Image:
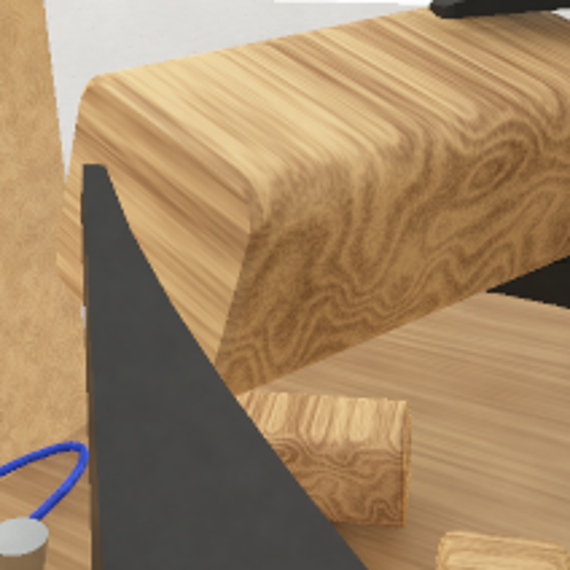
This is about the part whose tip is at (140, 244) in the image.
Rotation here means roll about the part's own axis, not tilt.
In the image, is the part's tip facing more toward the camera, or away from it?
toward

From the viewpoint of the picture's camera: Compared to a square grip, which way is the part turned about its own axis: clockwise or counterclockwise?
clockwise
